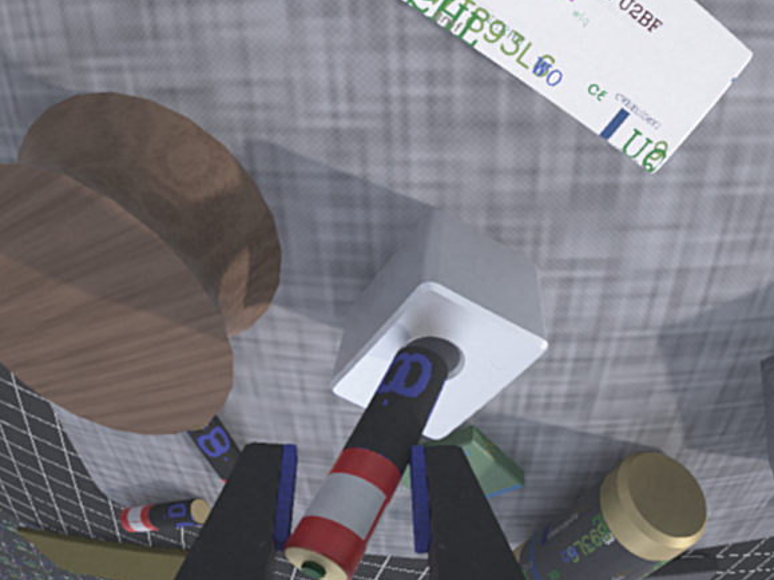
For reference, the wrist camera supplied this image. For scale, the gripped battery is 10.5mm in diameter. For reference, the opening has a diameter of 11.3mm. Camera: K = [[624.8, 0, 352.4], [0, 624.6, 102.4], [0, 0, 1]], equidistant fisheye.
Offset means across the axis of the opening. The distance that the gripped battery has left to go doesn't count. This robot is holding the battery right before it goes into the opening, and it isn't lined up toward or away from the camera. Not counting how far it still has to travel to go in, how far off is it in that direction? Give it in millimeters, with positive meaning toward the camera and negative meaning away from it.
+2 mm

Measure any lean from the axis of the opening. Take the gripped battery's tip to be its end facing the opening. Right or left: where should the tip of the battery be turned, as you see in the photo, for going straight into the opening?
left

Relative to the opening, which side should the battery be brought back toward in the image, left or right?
Right

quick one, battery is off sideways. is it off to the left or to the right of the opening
to the left
